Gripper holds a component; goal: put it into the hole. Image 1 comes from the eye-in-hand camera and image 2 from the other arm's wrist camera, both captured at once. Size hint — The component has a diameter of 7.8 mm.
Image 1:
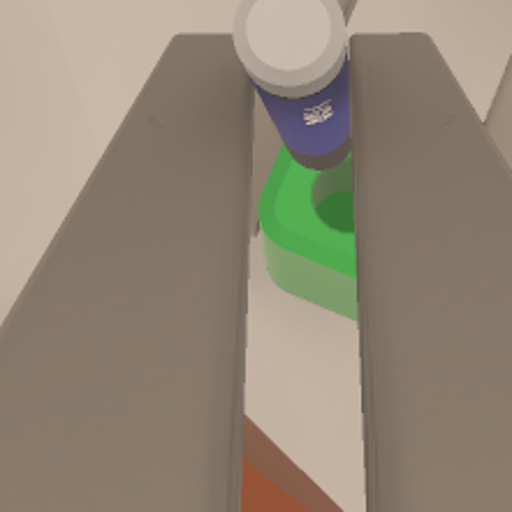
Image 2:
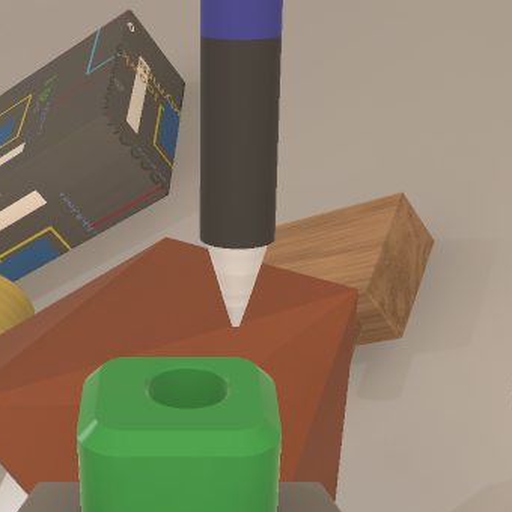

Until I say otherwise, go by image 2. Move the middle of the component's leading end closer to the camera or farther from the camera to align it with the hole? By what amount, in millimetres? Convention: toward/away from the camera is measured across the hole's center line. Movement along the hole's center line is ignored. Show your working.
Leading end at [235, 325], hole at [187, 386]
Gap along the axis ≈ 9.1 mm
Pushed straight in, it lands at [233, 398]
Its miss has a component of 11.6 px closer to the camera
Scale that way ≈ 4.45 px/mm
Offset = 11.6 / 4.45 = 2.6 mm
Final answer: Farther, 2.6 mm
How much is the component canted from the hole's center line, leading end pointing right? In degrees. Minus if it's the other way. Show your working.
Leading end at [235, 325]
20 mm back along its center line: [239, 137]
If it were straight, that would be at [241, 142]
The difference has a component of 1.6 px left
At about 10.12 px/mm, that's 1.6 / 10.12 = 0.2 mm
Its rear end leans asin(0.2 / 20) = 1° that way, so its leading end points right
Final answer: 1
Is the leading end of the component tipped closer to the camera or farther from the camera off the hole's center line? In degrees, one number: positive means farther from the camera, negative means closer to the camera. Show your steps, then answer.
Leading end at [235, 325]
20 mm back along its center line: [239, 137]
If it were straight, that would be at [241, 142]
The difference has a component of 6.7 px farther from the camera
At about 3.18 px/mm, that's 6.7 / 3.18 = 2.1 mm
Its rear end leans asin(2.1 / 20) = 6° that way, so its leading end points closer to the camera
Final answer: -6
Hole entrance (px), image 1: [350, 193]
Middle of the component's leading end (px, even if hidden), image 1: [321, 143]
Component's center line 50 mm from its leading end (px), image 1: [307, 93]
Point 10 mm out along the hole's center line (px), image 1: [352, 180]
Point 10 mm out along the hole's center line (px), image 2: [188, 306]
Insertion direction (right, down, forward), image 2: [0.00, 0.85, 0.53]
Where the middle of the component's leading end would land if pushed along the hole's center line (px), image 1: [320, 157]
